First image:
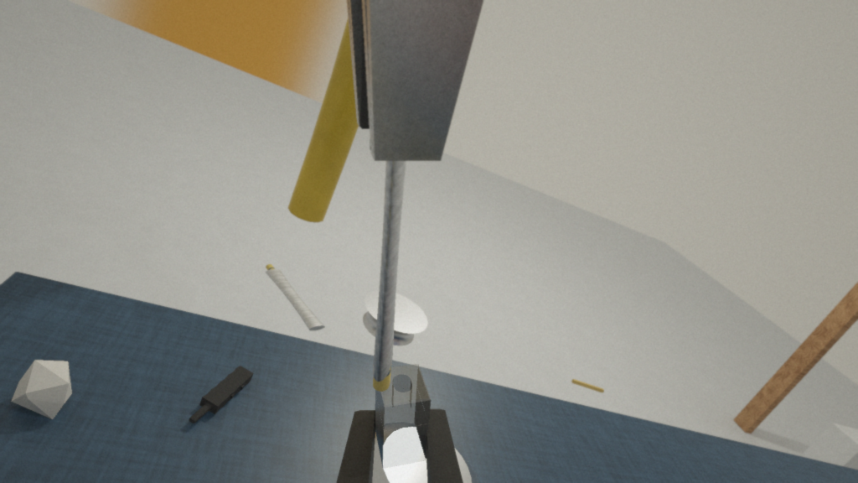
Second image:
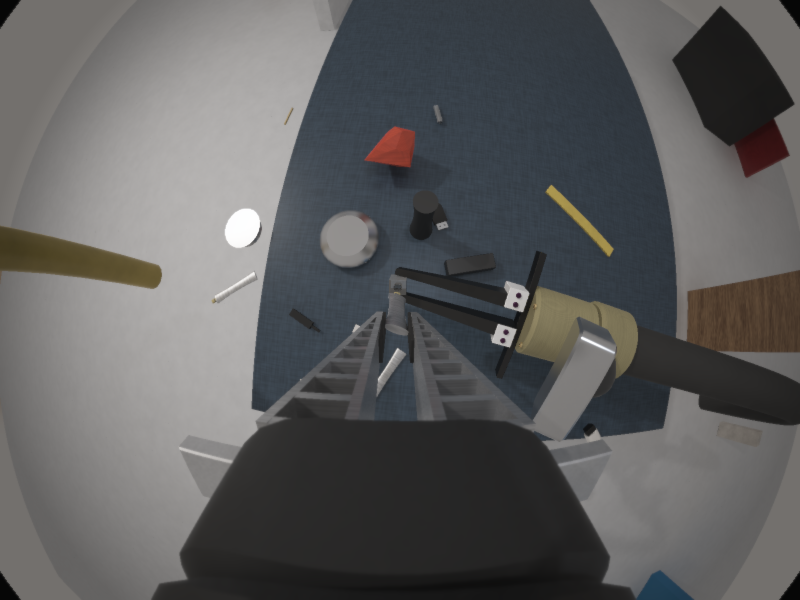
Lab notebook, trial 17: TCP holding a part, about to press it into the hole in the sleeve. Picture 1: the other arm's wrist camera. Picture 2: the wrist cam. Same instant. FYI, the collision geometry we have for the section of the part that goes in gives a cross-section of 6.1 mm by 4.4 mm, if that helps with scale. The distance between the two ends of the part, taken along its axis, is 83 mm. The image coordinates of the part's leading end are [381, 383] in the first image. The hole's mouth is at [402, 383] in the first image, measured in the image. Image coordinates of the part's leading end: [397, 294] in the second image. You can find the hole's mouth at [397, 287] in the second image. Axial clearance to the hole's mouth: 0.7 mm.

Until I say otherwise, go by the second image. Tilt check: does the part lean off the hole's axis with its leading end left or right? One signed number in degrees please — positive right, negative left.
-2.7
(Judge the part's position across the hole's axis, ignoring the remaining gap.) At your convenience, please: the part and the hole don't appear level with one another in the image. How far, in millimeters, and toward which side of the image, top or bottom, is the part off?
Toward the bottom, 5.7 mm
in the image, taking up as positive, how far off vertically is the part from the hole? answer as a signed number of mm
-5.7 mm
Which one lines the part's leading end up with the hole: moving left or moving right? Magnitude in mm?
0.5 mm right
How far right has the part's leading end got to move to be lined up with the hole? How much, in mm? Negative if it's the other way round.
0.5
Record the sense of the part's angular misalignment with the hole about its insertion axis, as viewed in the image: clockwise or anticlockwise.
clockwise
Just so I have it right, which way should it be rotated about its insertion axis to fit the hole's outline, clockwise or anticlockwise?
Anticlockwise
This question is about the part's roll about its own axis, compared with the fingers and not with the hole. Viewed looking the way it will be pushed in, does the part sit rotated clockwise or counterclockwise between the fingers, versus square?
clockwise
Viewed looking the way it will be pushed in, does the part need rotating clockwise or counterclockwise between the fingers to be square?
counterclockwise
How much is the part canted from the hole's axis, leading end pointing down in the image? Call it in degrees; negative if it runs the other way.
1.3
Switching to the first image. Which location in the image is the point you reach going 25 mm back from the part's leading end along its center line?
[386, 308]
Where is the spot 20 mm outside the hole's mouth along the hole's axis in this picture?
[405, 323]
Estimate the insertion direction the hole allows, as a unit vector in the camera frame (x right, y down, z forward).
[-0.06, 0.89, 0.45]
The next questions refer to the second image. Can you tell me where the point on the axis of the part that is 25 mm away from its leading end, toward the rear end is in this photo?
[396, 302]
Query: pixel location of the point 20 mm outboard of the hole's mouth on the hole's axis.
[396, 293]
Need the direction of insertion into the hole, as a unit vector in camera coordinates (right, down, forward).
[0.04, -0.27, 0.96]
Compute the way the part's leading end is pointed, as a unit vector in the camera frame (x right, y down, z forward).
[-0.01, -0.25, 0.97]
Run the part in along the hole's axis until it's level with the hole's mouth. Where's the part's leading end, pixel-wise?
[397, 294]
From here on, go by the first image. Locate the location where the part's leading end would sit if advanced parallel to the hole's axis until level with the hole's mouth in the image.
[381, 385]
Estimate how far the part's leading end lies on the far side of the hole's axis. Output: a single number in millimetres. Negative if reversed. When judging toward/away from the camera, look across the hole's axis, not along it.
-0.8
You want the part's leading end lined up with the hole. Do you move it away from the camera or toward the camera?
away
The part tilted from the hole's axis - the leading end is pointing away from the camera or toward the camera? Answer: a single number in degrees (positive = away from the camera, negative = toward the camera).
2.3
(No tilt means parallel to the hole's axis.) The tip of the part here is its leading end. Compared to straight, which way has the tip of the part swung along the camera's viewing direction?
Away from the camera
